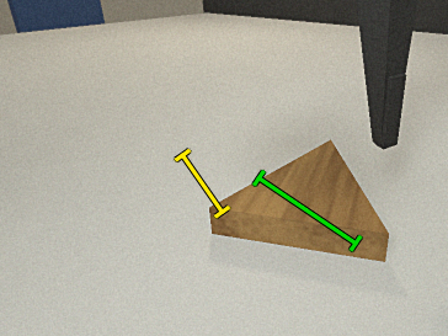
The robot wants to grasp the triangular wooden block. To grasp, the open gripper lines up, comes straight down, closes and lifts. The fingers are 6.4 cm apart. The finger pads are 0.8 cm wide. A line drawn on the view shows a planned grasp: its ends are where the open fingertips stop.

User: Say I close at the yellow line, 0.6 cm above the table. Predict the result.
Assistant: A finger hits the triangular wooden block on the way in.
